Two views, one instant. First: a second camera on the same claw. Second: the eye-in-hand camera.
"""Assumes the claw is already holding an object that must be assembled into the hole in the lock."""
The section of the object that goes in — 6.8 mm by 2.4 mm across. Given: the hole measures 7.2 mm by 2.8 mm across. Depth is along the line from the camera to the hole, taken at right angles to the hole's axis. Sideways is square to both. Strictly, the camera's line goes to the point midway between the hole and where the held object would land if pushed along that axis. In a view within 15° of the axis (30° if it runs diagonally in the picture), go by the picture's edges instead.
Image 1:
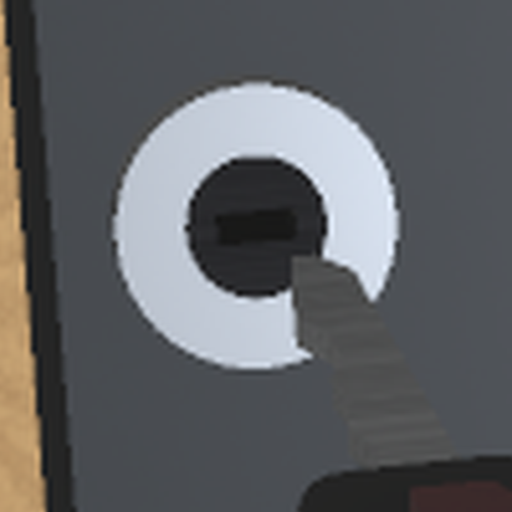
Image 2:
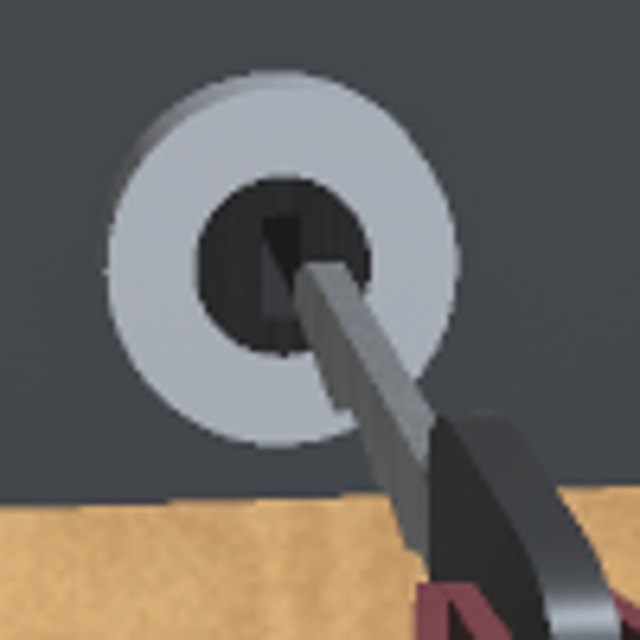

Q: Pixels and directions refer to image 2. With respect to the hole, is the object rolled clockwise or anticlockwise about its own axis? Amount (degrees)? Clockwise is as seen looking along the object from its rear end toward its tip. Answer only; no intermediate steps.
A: 0°

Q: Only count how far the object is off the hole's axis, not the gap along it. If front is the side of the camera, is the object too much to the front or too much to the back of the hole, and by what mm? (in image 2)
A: Too much to the front, 2 mm.

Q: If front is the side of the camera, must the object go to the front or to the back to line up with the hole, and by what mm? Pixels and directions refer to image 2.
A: To the back, 2 mm.
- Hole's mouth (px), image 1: x=256, y=226
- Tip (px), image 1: x=305, y=269
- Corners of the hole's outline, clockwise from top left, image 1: x=215, y=214, x=295, y=206, x=297, y=238, x=218, y=246
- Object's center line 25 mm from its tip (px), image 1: x=402, y=454
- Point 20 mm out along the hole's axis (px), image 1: x=320, y=355
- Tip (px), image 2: x=312, y=289
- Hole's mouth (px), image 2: x=282, y=266
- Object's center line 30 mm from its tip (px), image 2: x=466, y=567
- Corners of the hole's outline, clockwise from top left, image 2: x=262, y=216, x=301, y=214, x=303, y=316, x=263, y=317
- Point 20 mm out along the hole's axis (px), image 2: x=367, y=428
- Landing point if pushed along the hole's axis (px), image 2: x=282, y=233
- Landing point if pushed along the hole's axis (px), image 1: x=282, y=224
